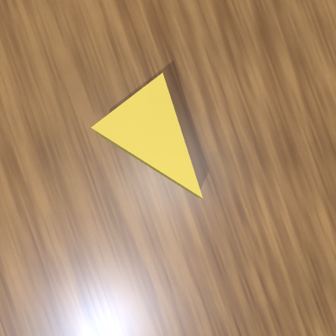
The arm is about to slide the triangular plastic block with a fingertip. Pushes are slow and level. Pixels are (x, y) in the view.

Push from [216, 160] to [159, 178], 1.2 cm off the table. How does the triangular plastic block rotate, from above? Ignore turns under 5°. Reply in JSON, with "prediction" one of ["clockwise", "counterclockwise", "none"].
{"prediction": "clockwise"}

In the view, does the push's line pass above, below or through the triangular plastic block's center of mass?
Below it

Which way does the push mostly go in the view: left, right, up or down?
left
